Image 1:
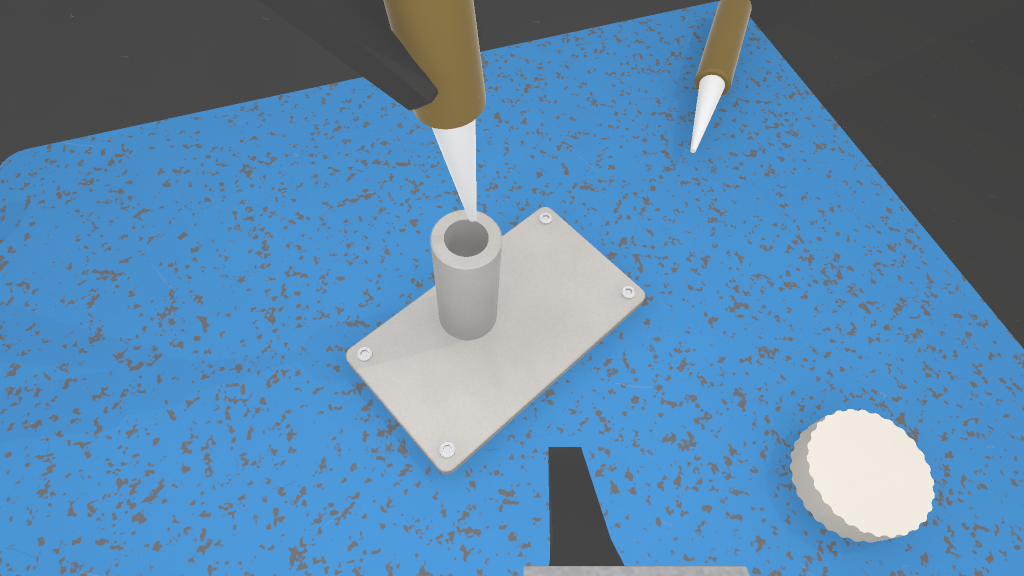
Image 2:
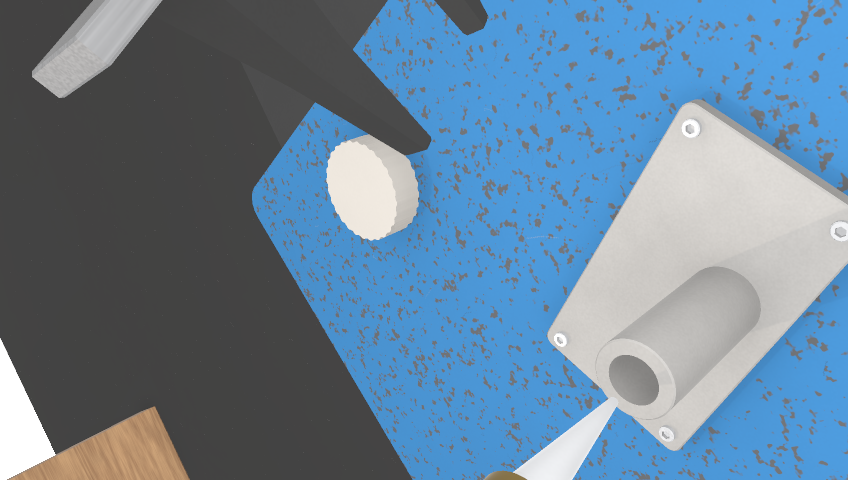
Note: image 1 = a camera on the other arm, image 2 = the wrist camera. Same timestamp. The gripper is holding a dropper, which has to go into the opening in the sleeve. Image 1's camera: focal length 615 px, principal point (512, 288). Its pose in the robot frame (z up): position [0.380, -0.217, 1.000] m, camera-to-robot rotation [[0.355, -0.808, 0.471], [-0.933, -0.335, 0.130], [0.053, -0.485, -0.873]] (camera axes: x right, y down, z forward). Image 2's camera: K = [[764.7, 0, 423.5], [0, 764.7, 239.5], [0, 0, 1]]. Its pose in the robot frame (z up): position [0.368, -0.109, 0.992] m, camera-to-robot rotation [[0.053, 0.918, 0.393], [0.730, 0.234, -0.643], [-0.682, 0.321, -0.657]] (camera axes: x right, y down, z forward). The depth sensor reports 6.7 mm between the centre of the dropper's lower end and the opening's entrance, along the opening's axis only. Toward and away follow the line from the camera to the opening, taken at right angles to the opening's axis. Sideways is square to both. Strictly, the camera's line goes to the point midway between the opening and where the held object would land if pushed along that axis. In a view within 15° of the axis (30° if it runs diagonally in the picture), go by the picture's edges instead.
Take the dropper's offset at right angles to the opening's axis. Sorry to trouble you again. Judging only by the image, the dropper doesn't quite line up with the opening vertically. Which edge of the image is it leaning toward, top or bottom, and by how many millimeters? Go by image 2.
Bottom, 0.6 mm
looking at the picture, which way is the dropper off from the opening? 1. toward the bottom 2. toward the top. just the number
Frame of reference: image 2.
1
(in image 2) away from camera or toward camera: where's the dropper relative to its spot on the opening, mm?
away from camera, 2.5 mm
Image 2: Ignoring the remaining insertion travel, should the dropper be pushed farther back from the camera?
No.
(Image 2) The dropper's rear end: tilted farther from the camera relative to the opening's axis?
no
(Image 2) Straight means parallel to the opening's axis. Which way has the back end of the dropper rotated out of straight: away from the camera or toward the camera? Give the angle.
Toward the camera, 5°
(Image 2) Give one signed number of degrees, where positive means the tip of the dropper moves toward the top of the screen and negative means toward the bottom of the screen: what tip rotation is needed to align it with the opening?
-4
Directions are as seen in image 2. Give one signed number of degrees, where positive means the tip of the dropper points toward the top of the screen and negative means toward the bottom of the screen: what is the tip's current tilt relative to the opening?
4
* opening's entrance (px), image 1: (466, 237)
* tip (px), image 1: (472, 218)
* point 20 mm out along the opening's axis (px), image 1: (465, 193)
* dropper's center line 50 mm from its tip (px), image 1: (443, 72)
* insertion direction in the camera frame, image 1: [-0.05, 0.49, 0.87]
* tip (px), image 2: (613, 401)
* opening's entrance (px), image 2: (633, 380)
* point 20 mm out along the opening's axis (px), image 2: (585, 422)
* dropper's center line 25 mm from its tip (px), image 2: (560, 460)
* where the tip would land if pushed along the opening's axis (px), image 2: (629, 387)
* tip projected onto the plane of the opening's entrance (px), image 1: (472, 232)
